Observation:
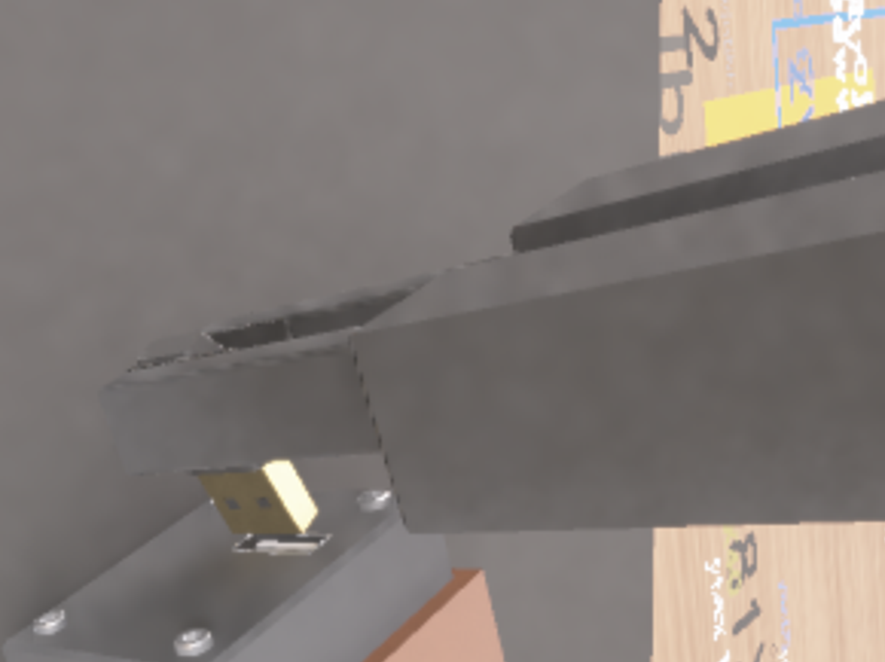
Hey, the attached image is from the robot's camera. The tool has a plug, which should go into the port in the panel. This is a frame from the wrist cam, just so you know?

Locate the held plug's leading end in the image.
(274, 523)
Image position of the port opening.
(280, 542)
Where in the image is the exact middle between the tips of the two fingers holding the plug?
(168, 397)
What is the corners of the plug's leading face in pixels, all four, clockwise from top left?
(247, 513), (318, 511), (303, 534), (232, 535)
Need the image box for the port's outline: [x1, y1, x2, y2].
[233, 533, 329, 552]
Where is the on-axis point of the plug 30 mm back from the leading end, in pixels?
(170, 348)
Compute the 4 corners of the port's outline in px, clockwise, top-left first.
(233, 549), (255, 533), (329, 535), (307, 552)
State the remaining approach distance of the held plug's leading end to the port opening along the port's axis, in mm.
2.9 mm
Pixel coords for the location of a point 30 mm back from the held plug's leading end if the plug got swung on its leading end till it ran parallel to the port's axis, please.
(212, 314)
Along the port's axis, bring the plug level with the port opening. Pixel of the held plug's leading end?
(279, 542)
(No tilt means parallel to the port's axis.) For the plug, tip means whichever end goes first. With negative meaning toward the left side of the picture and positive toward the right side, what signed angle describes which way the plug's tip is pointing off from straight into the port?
+12°
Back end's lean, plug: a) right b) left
b
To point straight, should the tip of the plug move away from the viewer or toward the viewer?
toward
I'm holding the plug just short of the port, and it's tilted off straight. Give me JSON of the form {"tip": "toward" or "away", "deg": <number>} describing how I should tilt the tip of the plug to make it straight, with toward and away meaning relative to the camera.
{"tip": "toward", "deg": 12}
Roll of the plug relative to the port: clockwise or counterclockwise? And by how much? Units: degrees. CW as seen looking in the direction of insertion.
counterclockwise, 1 degree
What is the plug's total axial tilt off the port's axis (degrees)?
16 degrees
